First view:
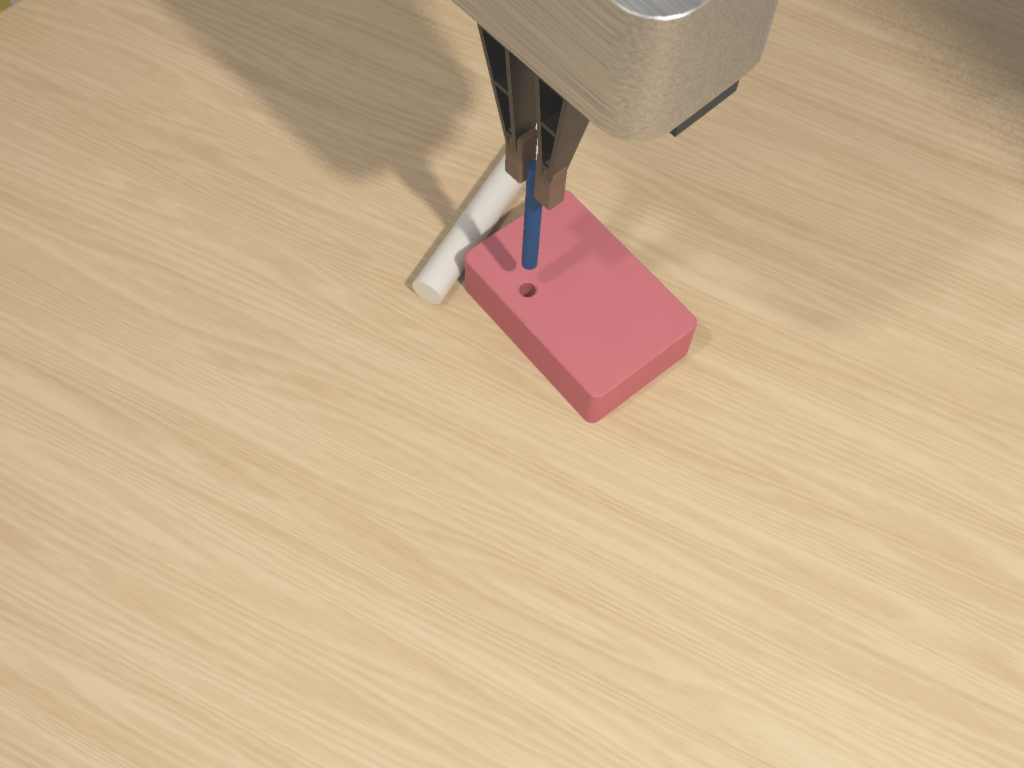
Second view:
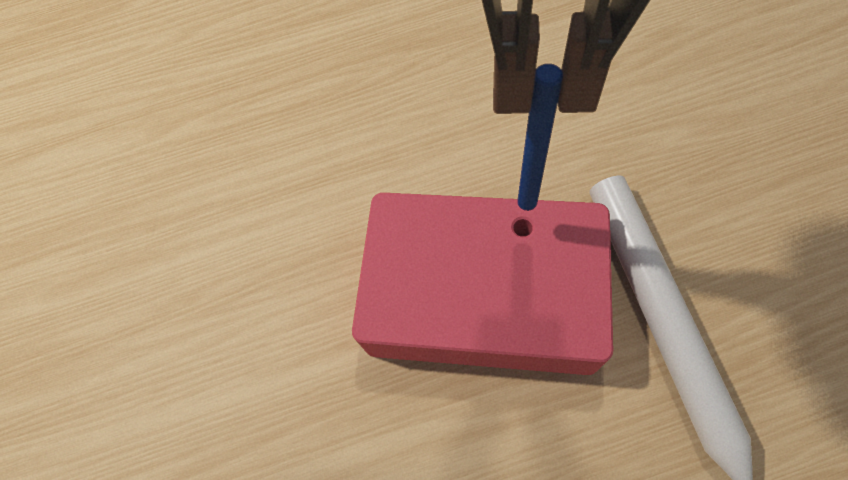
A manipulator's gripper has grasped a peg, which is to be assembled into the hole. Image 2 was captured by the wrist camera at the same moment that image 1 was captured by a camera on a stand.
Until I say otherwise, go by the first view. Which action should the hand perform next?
It's lined up and straight, so guide it straight in.
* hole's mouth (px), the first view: (527,288)
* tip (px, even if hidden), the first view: (529,263)
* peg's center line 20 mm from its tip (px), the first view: (531,235)
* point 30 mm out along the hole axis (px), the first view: (530,248)
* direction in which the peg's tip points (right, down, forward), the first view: [-0.03, 0.45, 0.89]
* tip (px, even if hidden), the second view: (527,202)
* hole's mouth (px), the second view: (523,227)
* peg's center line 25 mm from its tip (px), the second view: (533,162)
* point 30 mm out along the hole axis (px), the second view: (530,186)
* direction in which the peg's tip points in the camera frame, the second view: [0.09, 0.39, 0.92]
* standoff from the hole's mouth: 19.1 mm
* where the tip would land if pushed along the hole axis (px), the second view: (523,226)
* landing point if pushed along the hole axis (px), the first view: (527,288)
